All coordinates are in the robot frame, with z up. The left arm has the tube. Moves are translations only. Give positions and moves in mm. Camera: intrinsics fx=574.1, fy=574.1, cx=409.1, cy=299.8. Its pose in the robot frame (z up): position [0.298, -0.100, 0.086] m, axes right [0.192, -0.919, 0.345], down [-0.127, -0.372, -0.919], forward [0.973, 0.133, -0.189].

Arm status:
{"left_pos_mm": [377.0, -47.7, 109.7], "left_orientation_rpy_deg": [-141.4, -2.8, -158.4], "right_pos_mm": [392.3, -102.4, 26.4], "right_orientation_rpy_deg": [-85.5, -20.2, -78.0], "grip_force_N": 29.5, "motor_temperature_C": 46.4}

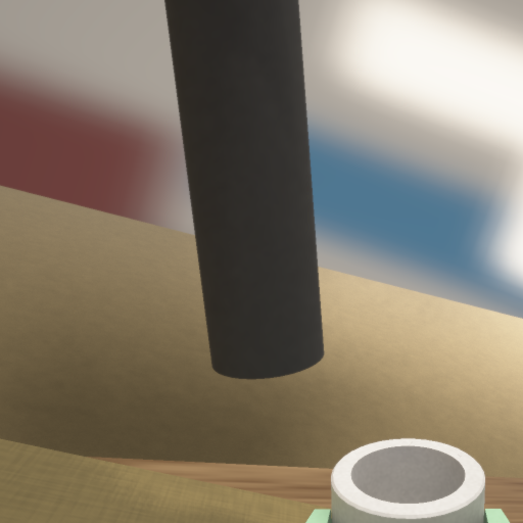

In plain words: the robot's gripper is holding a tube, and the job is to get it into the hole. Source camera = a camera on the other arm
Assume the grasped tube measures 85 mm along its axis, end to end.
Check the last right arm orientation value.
[-85.5, -20.2, -78.0]
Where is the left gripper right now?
[377.0, -47.7, 109.7]
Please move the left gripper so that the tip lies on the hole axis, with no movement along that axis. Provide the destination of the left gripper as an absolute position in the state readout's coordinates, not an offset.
[381.6, -69.6, 117.7]
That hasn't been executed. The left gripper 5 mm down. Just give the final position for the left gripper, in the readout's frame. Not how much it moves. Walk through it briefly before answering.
Now at [377.0, -47.7, 109.7]
Move by [0.0, 0.0, -5.0]
x: 377.0 + 0.0 = 377.0
y: -47.7 + 0.0 = -47.7
z: 109.7 - 5.0 = 104.7
Answer: [377.0, -47.7, 104.7]
